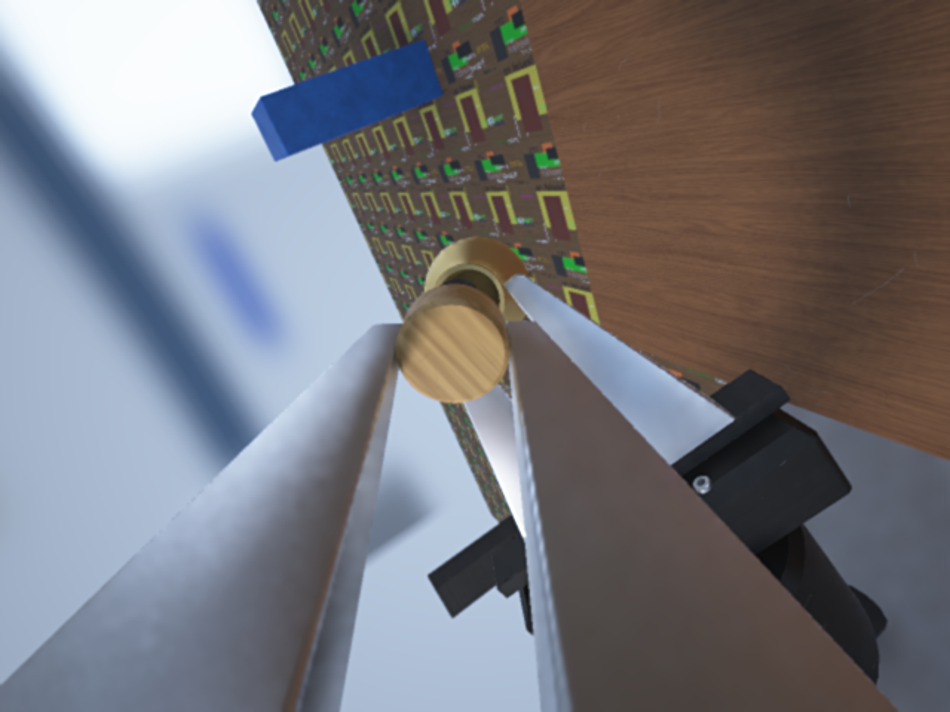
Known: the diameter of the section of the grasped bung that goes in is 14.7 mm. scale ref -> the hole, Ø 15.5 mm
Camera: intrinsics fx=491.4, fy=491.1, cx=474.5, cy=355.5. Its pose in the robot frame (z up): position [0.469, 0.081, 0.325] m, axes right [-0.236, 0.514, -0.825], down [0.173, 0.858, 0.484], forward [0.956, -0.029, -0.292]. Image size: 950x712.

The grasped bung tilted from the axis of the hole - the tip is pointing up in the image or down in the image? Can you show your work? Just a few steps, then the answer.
Tip at (457, 305)
30 mm back along its center line: (452, 354)
If it were straight, that would be at (443, 317)
The difference has a component of 37.9 px down in the image
At about 5.62 px/mm, that's 37.9 / 5.62 = 6.7 mm
Its rear end leans asin(6.7 / 30) = 13° that way, so its tip points up in the image
Final answer: up
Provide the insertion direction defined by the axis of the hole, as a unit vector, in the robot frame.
[0.90, -0.15, -0.41]
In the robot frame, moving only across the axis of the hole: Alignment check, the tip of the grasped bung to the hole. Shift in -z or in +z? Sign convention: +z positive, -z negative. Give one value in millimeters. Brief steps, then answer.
Move right ≈ 2.1 mm, along [-0.28, 0.52, -0.81]
Move down in the image ≈ -0.6 mm, along [0.34, 0.84, 0.43]
z: 2.1 × -0.81 + -0.6 × 0.43 = -2.0 mm
Final answer: -2.0
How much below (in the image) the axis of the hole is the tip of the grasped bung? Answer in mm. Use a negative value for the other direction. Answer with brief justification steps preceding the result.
Tip at (457, 305), hole at (468, 301)
Gap along the axis ≈ 4.7 mm
Pushed straight in, it lands at (459, 303)
Its miss has a component of 2.4 px down in the image
Scale that way ≈ 4.12 px/mm
Offset = 2.4 / 4.12 = 0.6 mm
Final answer: 0.6
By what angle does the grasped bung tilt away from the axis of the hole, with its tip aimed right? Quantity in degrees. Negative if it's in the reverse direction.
-3
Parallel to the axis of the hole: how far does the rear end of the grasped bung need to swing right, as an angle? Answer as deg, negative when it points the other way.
-3
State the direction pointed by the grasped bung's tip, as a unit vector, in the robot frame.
[0.81, -0.36, -0.46]
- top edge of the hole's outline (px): (468, 269)
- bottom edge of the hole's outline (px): (468, 332)
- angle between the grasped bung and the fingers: 12°
